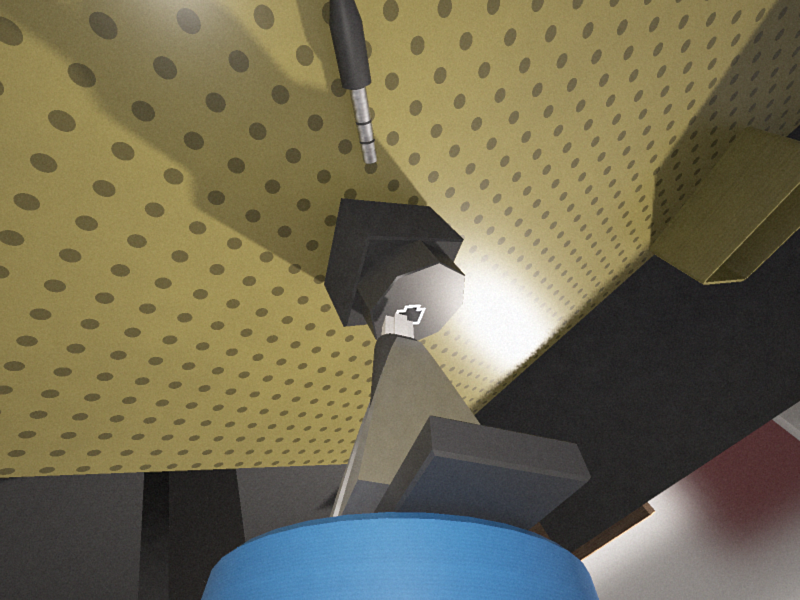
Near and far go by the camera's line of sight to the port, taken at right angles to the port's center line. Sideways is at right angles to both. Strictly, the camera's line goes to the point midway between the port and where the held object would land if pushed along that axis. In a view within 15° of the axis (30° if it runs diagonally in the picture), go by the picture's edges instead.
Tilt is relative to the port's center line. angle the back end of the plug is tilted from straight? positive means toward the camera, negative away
+20°
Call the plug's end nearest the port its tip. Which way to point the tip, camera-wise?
Toward the camera.
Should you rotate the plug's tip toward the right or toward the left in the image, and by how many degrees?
Toward the left, 18°
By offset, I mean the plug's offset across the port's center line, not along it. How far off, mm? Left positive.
5.7 mm
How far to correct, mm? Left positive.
-5.7 mm
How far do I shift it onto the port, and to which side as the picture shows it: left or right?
5.7 mm to the right
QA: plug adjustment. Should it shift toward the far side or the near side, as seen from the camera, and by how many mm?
Far side, 5.1 mm
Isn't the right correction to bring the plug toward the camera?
No
